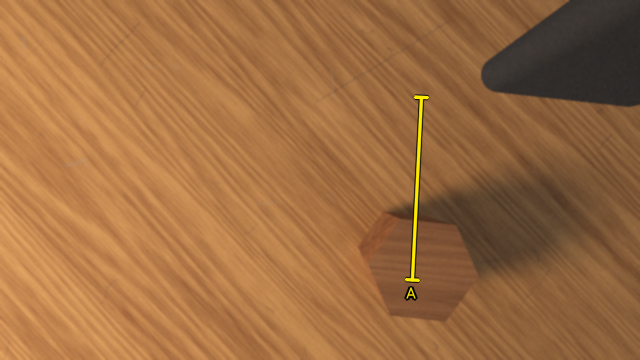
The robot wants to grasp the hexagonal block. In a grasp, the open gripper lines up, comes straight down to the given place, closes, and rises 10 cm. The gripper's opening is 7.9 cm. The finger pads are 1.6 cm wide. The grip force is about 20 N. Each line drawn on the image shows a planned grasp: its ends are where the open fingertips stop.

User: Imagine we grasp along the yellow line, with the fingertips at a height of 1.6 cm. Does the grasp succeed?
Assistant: No.
